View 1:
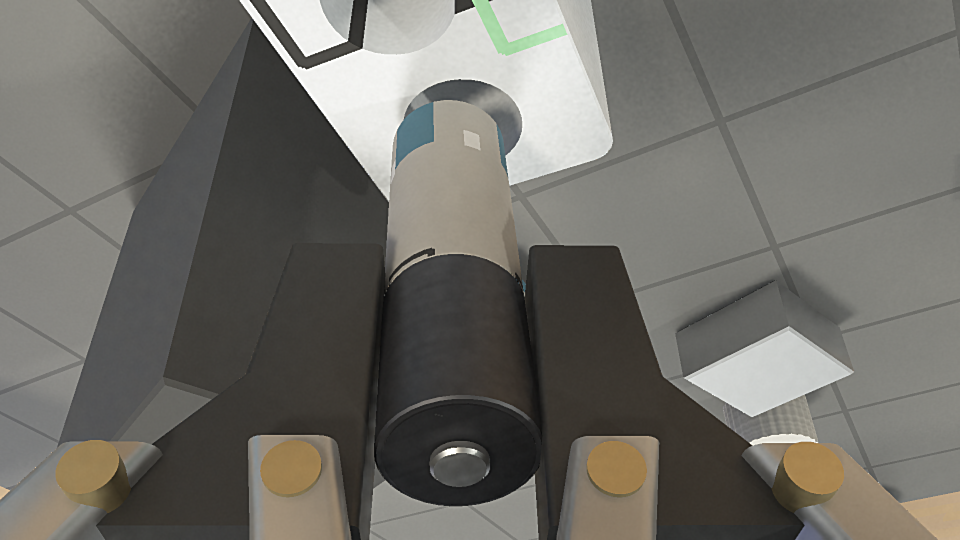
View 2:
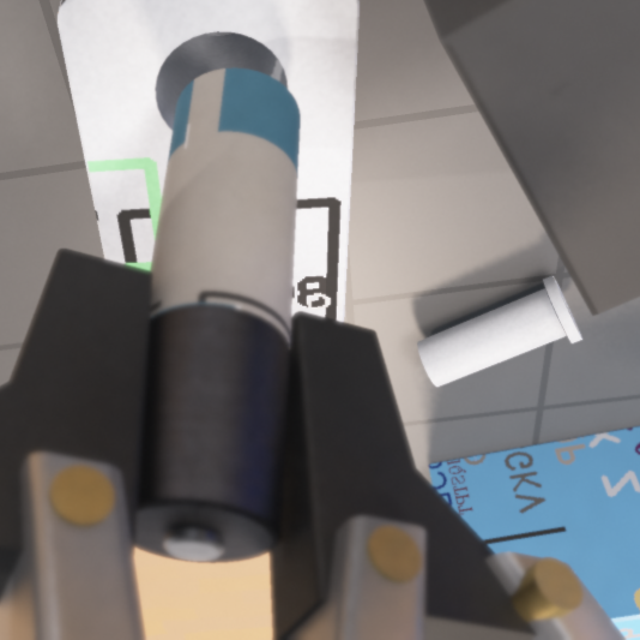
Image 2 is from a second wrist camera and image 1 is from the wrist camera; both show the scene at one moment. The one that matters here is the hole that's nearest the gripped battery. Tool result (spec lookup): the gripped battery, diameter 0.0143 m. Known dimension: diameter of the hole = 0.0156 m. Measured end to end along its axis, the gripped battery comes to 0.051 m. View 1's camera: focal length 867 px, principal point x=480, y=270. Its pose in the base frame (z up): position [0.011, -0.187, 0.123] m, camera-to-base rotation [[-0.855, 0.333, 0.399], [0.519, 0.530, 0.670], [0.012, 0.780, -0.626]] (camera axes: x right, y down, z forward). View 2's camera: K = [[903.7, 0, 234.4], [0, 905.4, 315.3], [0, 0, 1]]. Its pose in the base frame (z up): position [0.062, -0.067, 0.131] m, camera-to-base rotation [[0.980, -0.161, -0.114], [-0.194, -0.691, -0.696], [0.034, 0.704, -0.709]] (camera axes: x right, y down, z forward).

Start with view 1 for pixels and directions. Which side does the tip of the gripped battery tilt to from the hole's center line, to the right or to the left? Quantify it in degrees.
left, 2°

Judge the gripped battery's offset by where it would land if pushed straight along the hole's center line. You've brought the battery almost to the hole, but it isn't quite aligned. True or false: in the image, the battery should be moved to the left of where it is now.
False

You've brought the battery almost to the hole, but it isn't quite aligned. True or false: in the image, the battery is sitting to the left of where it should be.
True

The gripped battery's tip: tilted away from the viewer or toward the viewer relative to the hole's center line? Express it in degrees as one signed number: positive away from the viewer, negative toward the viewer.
13

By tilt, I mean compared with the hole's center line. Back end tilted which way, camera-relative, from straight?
Toward the camera.
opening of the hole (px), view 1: x=462, y=126
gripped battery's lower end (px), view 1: x=448, y=148
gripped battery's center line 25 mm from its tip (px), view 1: x=452, y=270
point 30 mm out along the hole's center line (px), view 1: x=462, y=312
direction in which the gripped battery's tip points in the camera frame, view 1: [-0.05, -0.62, 0.78]
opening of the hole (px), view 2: x=221, y=93
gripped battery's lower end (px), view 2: x=238, y=115
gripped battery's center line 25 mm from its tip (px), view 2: x=220, y=292
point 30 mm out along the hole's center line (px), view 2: x=229, y=264
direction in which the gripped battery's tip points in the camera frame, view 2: [0.07, -0.83, 0.56]
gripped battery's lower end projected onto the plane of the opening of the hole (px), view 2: x=237, y=96
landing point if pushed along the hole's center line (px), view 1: x=448, y=128
